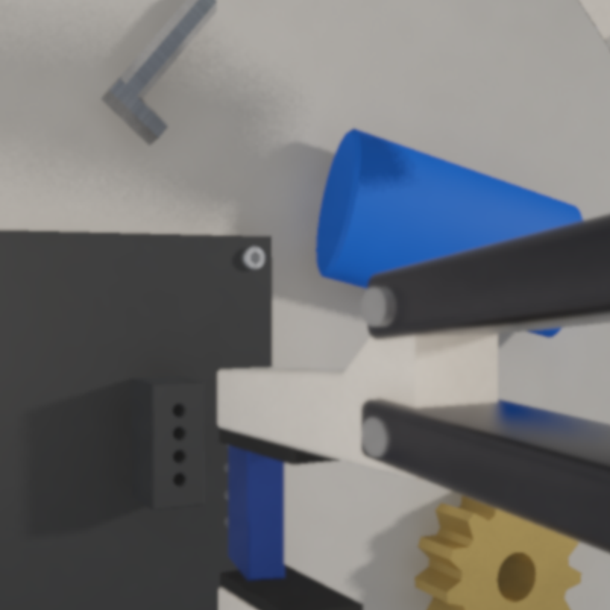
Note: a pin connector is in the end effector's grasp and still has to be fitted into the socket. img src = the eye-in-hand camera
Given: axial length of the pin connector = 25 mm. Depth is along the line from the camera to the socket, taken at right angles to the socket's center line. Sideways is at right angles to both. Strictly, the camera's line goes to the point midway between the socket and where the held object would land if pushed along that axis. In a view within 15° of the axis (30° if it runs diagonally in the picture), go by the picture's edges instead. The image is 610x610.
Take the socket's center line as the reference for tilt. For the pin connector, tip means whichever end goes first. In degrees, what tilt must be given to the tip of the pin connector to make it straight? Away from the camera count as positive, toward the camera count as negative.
-11°
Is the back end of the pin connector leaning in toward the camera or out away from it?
toward
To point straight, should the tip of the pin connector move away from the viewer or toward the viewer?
toward
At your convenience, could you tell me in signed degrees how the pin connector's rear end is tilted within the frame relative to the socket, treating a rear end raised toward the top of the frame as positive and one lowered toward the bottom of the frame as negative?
-5°
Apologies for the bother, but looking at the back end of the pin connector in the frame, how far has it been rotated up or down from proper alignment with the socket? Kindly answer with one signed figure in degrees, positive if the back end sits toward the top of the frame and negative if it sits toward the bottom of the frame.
-5°
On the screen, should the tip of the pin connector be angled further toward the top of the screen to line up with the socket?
No
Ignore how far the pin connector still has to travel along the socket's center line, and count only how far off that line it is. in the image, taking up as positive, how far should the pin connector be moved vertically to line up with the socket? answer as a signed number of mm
+2.8 mm
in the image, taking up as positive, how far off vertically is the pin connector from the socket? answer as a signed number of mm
-2.8 mm
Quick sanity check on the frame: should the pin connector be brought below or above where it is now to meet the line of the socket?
Above
